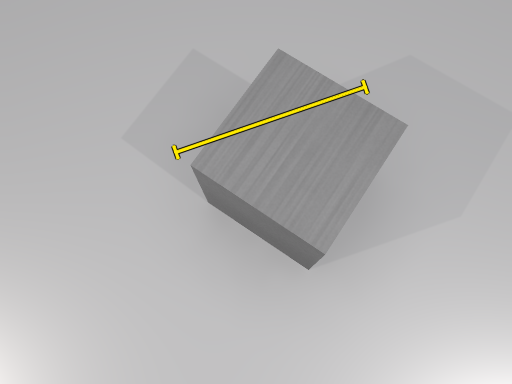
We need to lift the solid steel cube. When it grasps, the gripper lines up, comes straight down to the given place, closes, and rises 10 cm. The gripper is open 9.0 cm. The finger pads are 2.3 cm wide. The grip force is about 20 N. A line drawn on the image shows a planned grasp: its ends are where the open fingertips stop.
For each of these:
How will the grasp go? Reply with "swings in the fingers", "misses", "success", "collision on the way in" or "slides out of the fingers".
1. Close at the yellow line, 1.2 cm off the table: slides out of the fingers
